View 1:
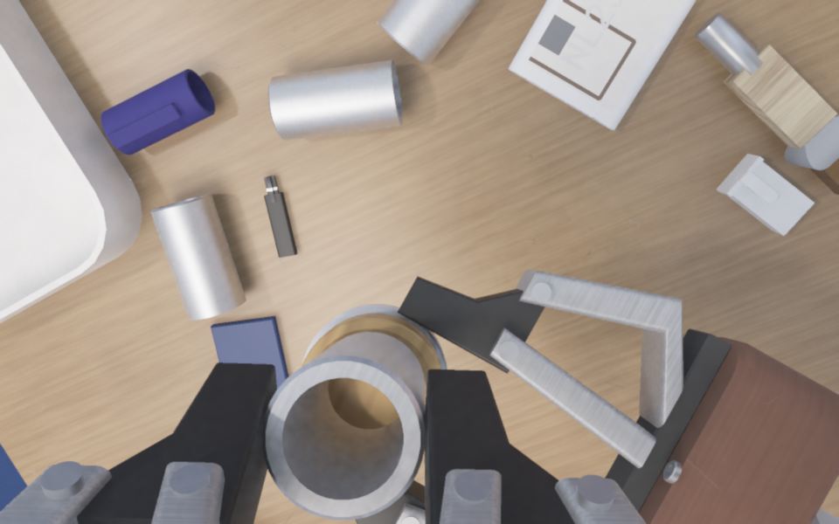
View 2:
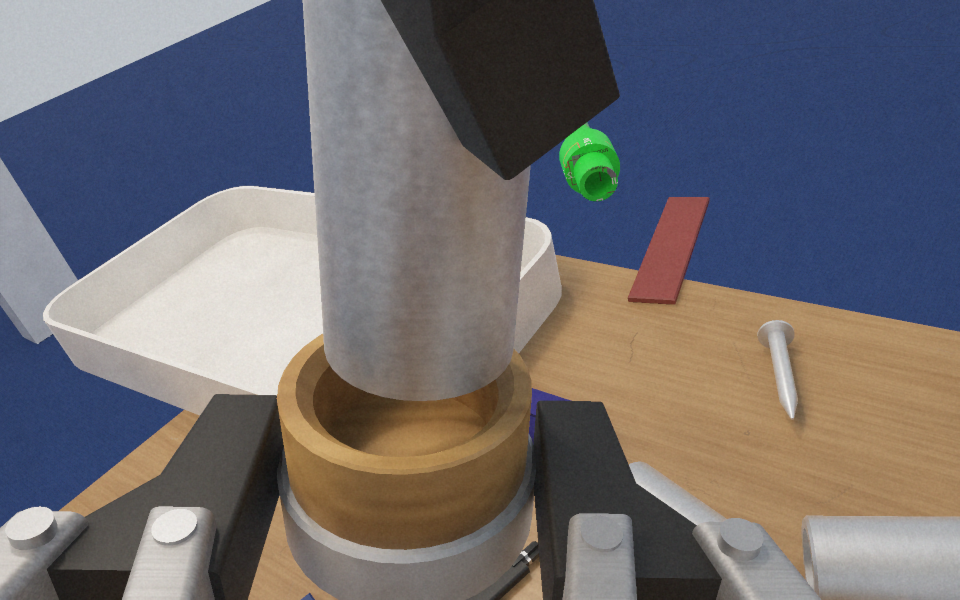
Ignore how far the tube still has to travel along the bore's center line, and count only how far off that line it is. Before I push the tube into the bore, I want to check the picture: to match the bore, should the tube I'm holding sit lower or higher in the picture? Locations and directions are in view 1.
lower

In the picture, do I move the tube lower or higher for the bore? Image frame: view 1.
Move it lower in the picture.

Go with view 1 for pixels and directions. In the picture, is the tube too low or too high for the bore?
It's too high in the picture.

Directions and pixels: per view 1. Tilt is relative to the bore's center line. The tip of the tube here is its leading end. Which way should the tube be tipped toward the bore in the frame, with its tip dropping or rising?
rising
